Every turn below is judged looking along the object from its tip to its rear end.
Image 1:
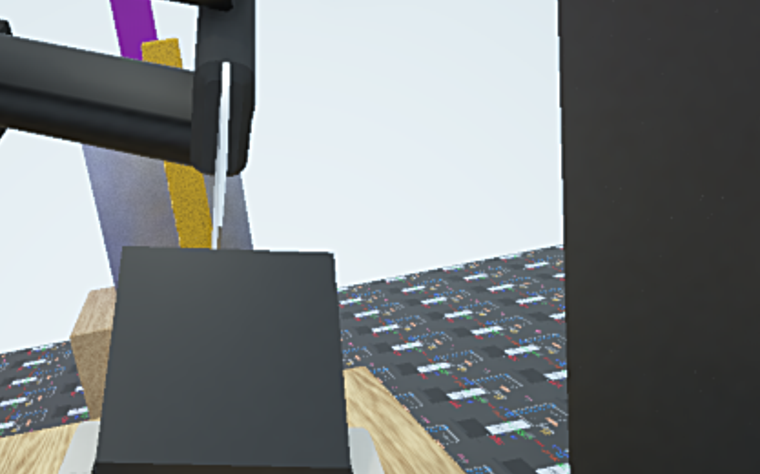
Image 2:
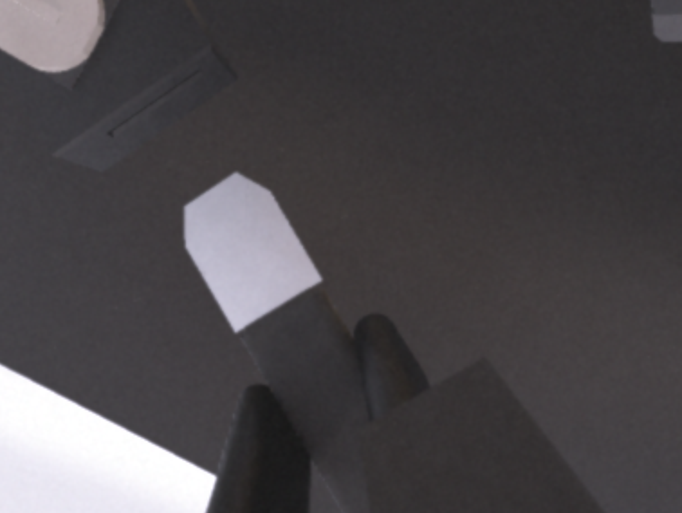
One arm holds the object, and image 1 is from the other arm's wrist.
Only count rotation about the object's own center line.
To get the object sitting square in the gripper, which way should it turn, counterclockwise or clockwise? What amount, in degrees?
3 deg counterclockwise

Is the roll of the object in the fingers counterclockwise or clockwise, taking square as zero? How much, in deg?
3 deg clockwise
